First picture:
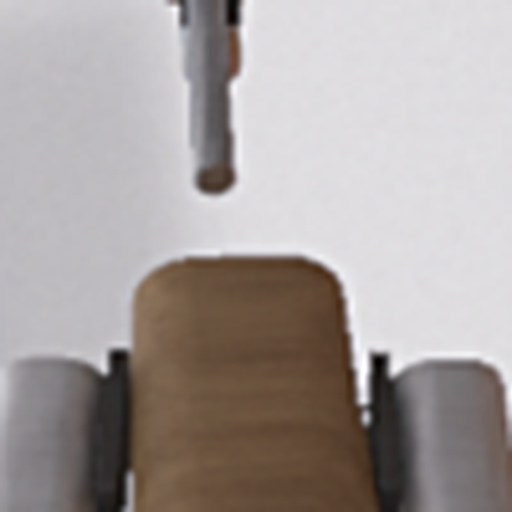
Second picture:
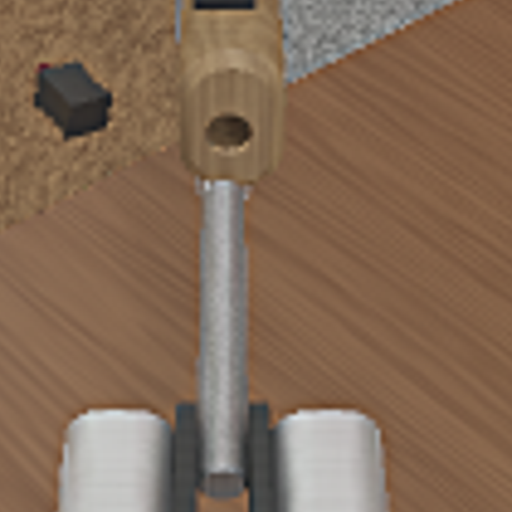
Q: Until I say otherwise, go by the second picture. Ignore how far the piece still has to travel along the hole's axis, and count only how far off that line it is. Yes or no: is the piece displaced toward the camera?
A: Yes
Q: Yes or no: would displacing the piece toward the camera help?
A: No
